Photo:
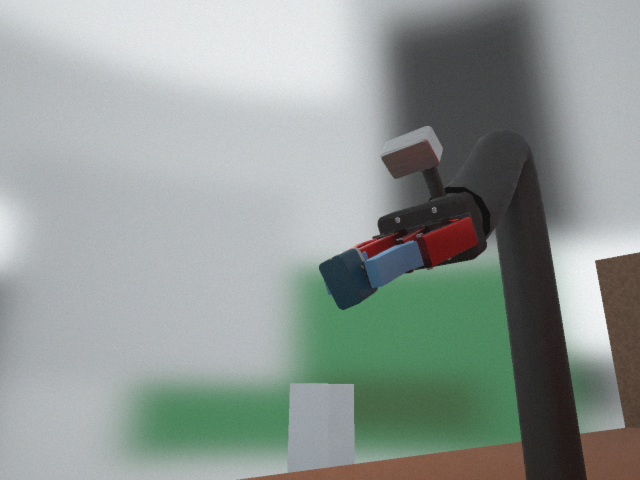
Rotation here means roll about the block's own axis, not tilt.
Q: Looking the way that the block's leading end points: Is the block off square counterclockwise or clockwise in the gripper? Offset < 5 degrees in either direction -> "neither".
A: Clockwise
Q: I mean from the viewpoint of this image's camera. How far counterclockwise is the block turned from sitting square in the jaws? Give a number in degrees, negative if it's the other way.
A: 11.5
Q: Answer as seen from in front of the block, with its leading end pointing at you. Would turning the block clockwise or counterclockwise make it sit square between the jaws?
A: Clockwise
